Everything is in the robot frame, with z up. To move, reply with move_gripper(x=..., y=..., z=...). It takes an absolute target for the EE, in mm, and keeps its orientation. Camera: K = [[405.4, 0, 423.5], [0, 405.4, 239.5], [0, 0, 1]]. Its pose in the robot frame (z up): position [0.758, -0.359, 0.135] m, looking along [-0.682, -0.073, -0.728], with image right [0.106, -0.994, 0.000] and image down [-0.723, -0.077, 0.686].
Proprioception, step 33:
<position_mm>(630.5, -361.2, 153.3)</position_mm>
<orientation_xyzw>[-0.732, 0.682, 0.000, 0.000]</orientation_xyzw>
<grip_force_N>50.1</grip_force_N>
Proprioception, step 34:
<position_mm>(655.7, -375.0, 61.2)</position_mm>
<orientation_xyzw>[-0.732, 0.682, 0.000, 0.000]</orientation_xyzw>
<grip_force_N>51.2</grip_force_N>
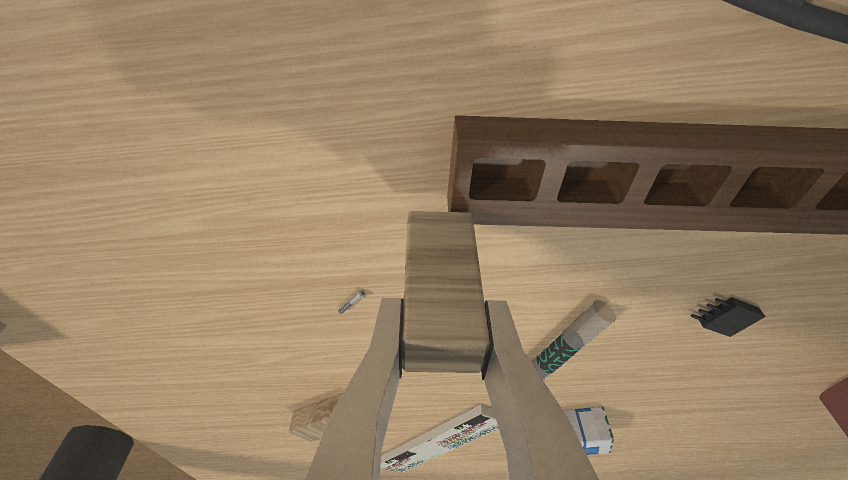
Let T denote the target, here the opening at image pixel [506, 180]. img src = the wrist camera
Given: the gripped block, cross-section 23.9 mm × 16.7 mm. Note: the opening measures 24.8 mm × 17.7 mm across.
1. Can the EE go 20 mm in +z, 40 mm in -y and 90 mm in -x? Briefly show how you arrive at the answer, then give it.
Now at (655.7, -375.0, 61.2)
Move by (-90.0, -40.0, 20.0)
x: 655.7 - 90.0 = 565.7
y: -375.0 - 40.0 = -415.0
z: 61.2 + 20.0 = 81.2
=> move_gripper(x=565.7, y=-415.0, z=81.2)
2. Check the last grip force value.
51.2 N
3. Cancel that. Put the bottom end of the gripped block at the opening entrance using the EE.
move_gripper(x=677.4, y=-396.0, z=58.3)
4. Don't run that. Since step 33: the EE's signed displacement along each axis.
(25.2, -13.8, -92.1)
